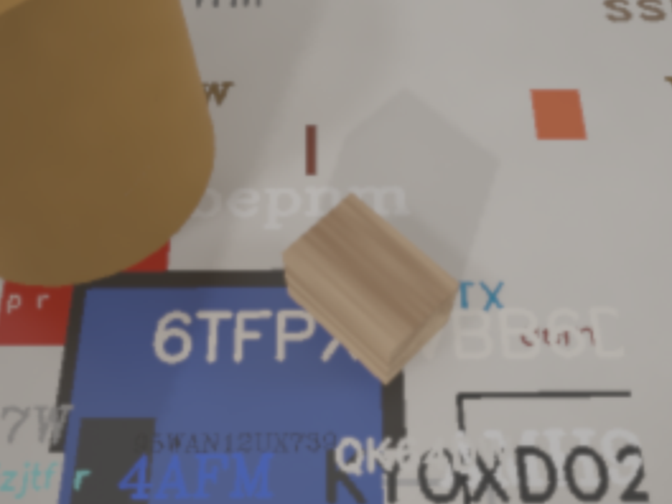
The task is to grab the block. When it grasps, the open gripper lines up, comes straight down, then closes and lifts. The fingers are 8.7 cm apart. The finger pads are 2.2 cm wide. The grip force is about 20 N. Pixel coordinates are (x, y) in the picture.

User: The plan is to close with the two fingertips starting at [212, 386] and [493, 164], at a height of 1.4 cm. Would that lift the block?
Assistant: Yes
